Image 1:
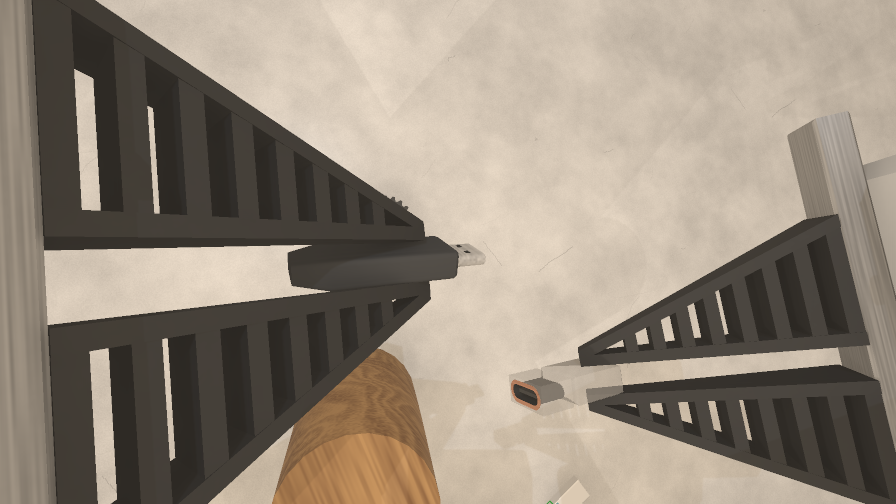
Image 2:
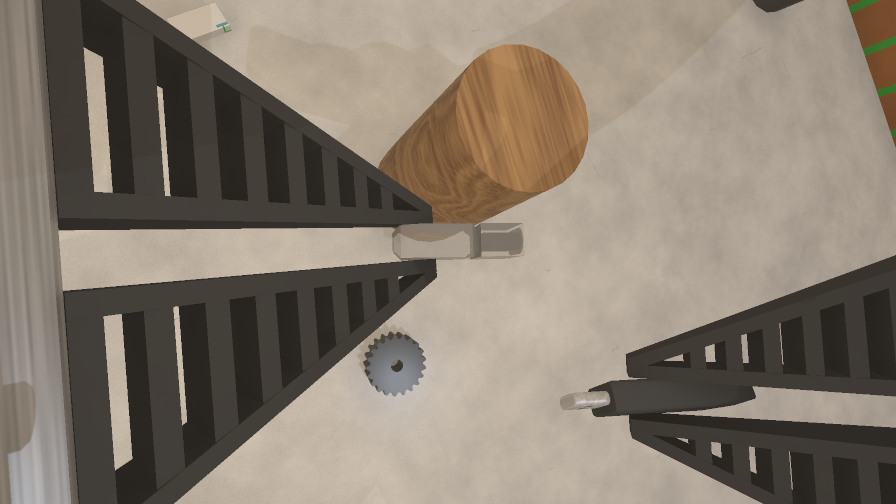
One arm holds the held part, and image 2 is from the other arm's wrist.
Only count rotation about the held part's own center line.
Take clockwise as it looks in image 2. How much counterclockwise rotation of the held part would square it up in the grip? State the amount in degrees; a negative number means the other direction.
-24
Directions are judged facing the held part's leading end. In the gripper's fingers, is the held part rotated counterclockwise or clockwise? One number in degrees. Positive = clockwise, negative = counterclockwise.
-24
